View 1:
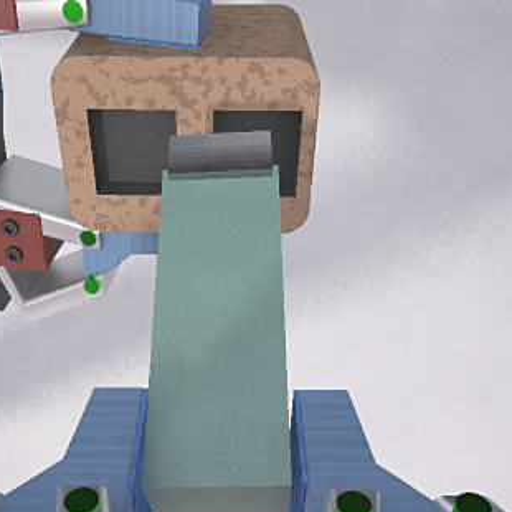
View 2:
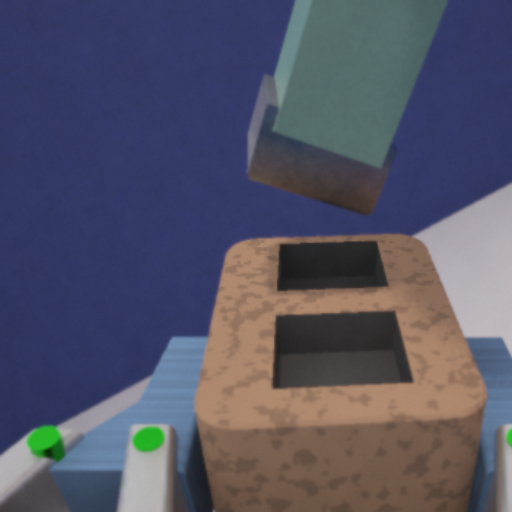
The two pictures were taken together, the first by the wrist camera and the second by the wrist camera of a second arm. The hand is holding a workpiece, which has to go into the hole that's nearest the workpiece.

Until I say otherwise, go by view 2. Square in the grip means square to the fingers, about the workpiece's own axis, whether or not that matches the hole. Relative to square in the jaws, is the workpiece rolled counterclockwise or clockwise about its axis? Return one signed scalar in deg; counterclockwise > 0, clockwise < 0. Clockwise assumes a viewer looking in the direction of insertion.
3.6

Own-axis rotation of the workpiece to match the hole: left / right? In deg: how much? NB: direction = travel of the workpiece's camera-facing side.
left, 3.7 degrees

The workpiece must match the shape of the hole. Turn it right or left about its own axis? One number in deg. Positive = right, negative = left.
-3.7

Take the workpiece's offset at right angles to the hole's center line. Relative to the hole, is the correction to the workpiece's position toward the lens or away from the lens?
Away from the lens

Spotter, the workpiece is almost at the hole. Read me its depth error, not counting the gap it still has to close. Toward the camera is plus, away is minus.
+8 mm

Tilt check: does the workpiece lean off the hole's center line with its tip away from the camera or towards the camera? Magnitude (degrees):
towards, 0.8 degrees

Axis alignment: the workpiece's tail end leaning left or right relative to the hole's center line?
right
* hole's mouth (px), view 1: (256, 155)
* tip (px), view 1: (223, 170)
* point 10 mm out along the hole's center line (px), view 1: (257, 172)
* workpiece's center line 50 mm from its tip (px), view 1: (221, 376)
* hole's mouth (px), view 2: (330, 263)
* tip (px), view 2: (305, 177)
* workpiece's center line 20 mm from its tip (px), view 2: (348, 48)
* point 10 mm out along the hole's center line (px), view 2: (329, 214)
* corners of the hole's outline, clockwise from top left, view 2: (279, 243), (376, 240), (388, 286), (276, 291)
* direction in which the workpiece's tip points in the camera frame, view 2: [-0.35, 0.78, 0.52]
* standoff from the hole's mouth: 19 mm
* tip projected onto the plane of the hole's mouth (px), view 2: (309, 283)
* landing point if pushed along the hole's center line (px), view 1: (224, 137)
